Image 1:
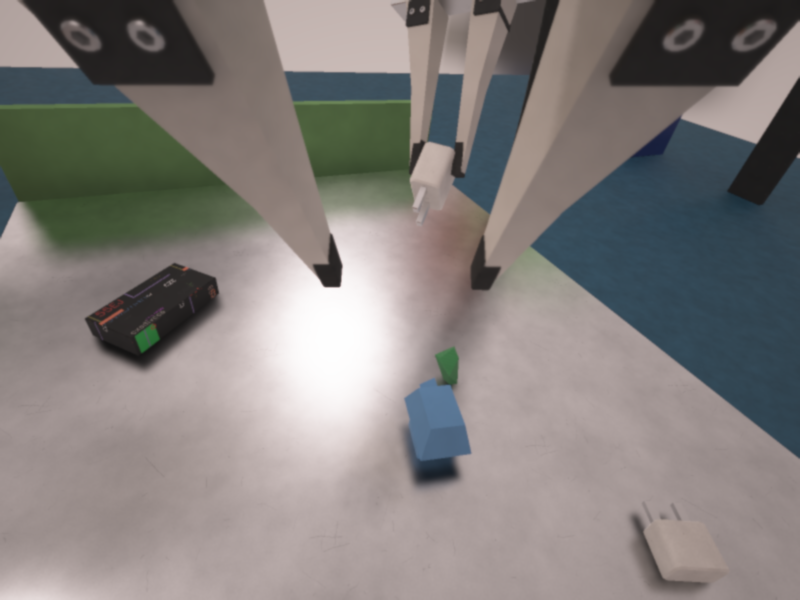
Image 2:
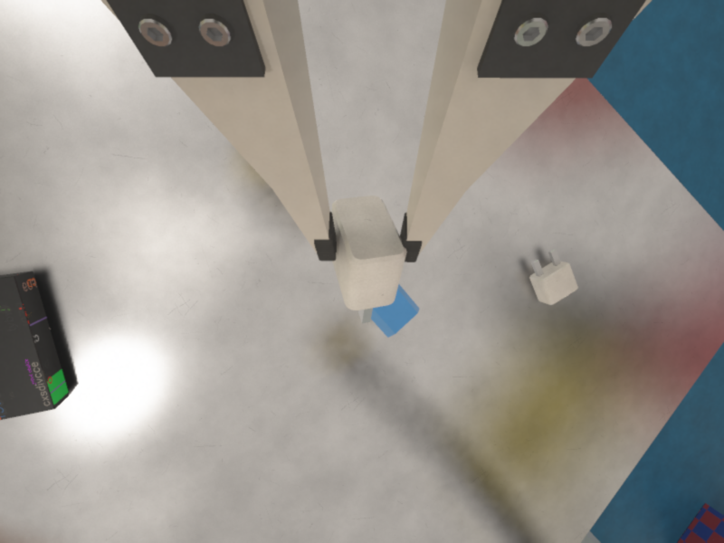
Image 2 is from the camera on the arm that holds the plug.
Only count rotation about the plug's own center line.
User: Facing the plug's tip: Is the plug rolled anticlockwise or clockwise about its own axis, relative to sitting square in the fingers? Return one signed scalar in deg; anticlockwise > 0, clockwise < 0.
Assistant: -16

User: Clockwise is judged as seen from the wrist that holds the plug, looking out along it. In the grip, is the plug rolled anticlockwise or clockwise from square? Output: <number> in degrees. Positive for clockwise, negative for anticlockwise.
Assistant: -16

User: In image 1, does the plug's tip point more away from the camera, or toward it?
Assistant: toward

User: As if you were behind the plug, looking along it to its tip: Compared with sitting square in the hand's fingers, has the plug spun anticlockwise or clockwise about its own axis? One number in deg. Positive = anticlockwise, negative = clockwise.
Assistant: 16
